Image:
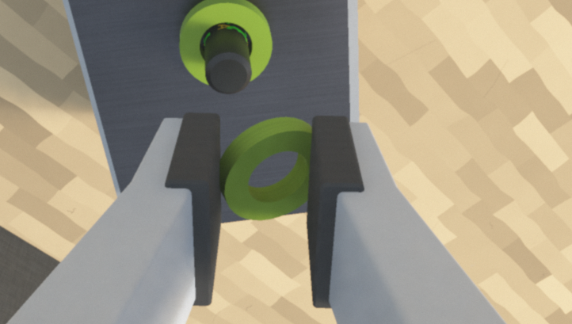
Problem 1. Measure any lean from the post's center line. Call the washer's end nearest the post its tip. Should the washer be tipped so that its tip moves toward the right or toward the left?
Its tip should move toward the right.
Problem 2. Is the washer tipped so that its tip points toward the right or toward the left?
Its tip points toward the left.
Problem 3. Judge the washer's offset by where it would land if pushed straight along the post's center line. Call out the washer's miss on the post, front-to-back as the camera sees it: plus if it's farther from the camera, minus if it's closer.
+7 mm
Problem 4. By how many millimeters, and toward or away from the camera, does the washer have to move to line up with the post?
7 mm toward the camera.
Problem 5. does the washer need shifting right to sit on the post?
no
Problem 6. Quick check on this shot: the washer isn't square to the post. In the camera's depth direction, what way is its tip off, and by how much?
Toward the camera, 8°
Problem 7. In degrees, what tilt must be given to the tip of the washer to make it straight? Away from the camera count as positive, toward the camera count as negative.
+8°
